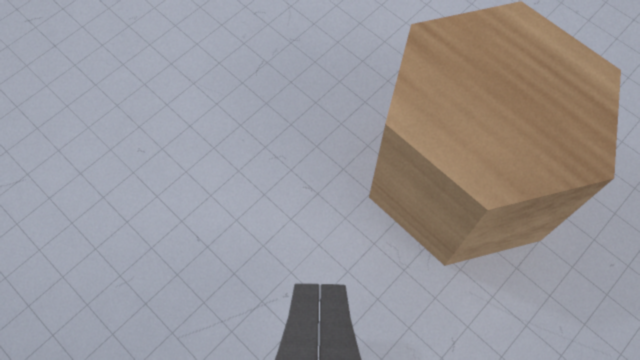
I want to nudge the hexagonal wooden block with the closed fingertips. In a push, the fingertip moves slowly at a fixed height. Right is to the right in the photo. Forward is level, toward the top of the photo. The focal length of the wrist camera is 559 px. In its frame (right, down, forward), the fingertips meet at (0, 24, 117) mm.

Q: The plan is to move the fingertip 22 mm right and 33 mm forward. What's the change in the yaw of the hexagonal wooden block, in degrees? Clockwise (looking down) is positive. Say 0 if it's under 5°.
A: 11
